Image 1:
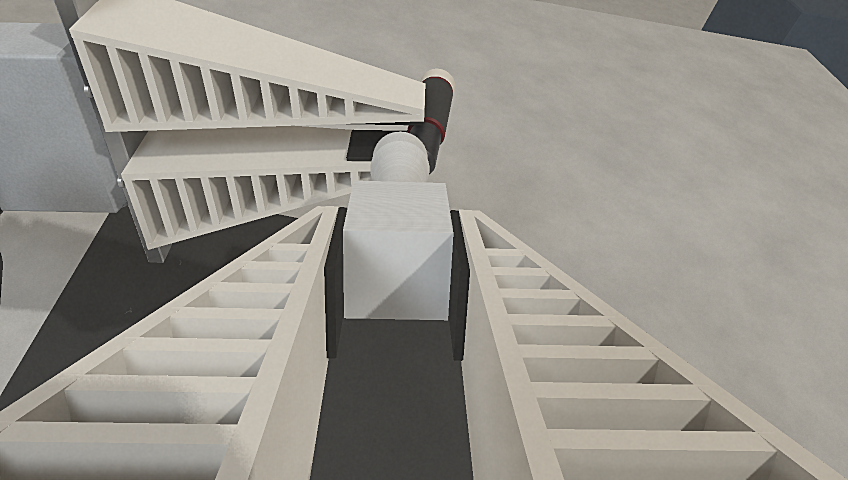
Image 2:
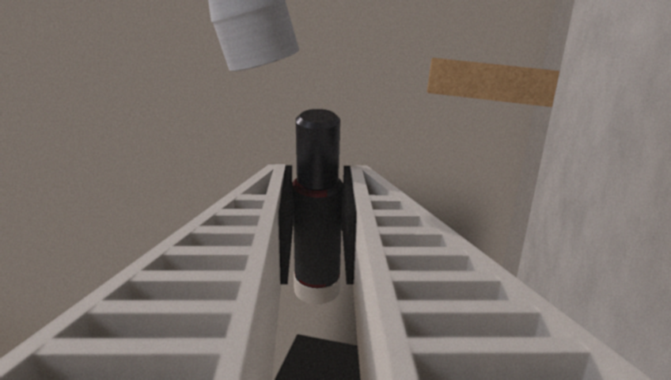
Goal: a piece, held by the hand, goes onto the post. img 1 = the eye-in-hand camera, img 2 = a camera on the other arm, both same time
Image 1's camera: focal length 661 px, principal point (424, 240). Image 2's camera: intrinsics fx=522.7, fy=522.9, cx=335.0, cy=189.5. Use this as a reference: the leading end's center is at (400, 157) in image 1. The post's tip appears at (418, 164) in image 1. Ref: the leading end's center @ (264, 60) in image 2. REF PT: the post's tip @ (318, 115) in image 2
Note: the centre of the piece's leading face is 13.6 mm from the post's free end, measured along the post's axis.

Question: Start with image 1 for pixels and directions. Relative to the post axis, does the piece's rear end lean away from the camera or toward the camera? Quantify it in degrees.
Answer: toward, 18 deg

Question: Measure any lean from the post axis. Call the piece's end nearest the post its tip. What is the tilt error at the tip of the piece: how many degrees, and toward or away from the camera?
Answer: 18° away from the camera

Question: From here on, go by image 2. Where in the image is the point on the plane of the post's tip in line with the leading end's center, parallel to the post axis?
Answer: (267, 120)

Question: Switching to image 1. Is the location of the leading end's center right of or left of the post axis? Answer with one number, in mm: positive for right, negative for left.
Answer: -5.6

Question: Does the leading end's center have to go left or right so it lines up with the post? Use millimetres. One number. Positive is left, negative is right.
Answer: -5.6

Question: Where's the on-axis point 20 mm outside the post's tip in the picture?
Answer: (408, 204)

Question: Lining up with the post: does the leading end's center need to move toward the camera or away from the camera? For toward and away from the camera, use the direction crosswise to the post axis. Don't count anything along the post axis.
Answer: away

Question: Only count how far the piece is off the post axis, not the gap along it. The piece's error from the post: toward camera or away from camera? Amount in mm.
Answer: Toward camera, 10.2 mm.

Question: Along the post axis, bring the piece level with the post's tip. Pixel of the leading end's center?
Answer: (407, 132)

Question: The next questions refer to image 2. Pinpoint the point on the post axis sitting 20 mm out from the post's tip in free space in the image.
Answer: (318, 25)

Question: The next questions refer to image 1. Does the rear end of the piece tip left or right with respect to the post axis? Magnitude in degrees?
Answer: right, 5 deg

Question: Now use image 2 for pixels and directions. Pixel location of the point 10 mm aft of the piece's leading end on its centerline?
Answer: (249, 11)
